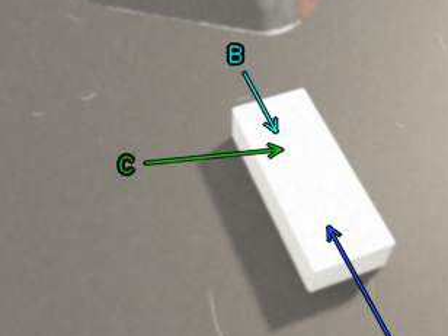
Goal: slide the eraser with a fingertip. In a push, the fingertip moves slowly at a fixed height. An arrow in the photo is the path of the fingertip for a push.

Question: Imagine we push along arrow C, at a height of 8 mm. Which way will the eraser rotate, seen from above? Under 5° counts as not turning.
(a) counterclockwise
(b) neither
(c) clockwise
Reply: c
